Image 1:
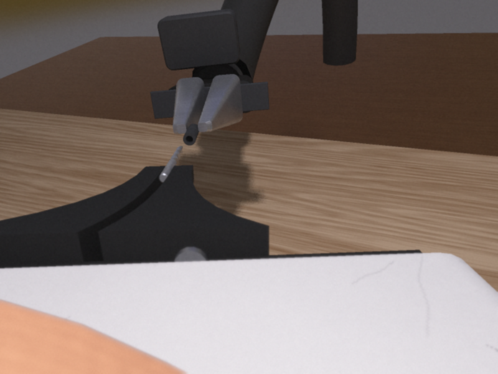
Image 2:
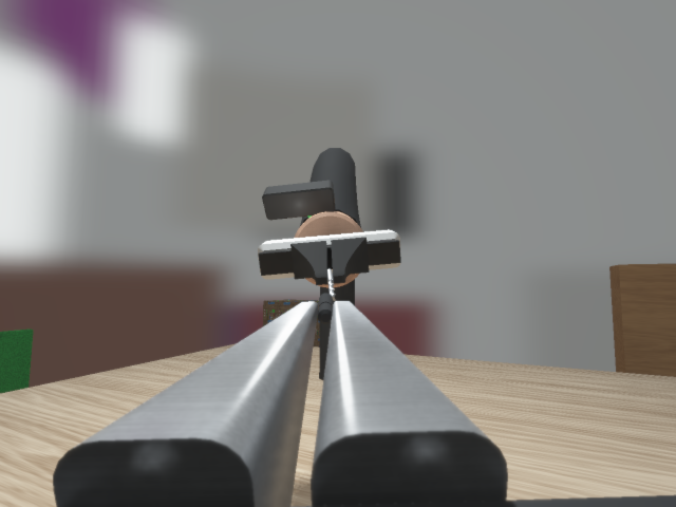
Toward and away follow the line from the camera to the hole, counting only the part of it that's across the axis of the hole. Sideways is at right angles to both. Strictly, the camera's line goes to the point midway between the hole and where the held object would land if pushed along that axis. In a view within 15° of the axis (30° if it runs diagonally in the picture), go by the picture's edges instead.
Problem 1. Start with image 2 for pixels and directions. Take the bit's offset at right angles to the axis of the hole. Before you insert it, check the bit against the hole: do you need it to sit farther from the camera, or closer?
Closer
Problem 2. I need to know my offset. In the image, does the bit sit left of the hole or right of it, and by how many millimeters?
Right of it, 3.4 mm
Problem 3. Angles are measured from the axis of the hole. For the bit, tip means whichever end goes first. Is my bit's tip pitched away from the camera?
Yes.
